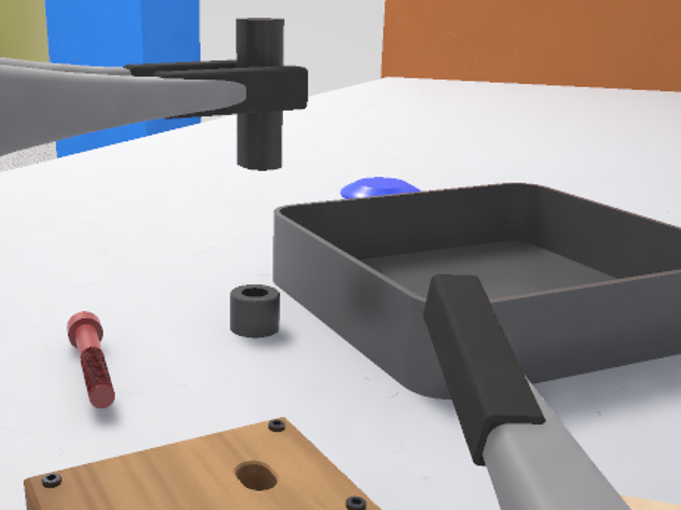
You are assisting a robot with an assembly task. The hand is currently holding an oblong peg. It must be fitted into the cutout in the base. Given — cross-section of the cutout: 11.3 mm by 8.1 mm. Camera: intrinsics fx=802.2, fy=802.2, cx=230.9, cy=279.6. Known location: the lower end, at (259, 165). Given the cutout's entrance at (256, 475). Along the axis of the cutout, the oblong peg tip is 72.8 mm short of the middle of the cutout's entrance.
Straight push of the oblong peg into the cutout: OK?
Yes. It's lined up and straight, so guide it straight in.

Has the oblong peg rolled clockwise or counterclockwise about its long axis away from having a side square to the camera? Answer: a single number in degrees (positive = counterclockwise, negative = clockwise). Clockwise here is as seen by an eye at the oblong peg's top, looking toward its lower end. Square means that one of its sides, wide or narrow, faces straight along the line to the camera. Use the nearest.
27

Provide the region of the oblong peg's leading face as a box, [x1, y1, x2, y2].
[236, 160, 281, 170]

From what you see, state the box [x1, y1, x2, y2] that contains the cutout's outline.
[236, 462, 277, 489]

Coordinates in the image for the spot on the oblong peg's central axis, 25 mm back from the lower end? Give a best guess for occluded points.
(259, 35)

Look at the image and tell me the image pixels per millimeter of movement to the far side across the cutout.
2.4

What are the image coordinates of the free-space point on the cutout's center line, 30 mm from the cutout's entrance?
(257, 358)

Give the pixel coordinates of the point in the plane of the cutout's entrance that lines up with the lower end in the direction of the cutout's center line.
(256, 475)
